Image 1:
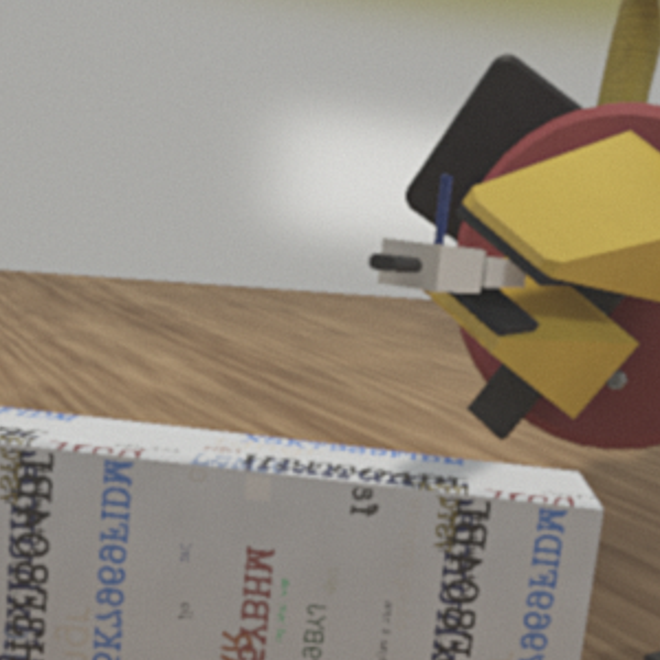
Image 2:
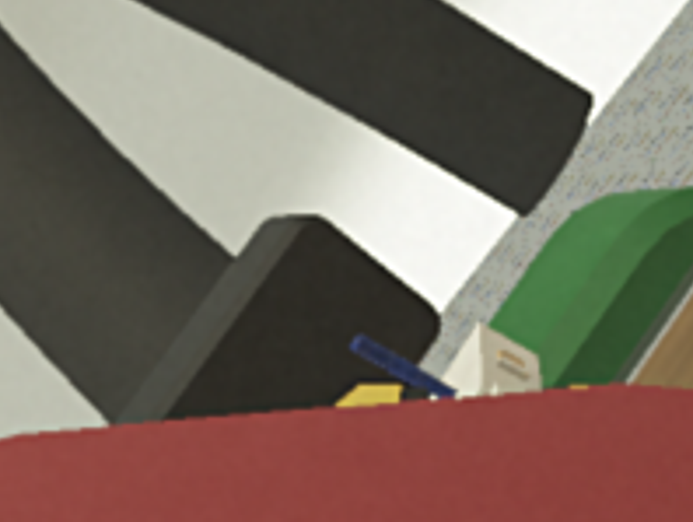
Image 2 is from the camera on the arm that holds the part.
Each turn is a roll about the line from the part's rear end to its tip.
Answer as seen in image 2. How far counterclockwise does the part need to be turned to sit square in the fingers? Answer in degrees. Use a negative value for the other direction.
+31
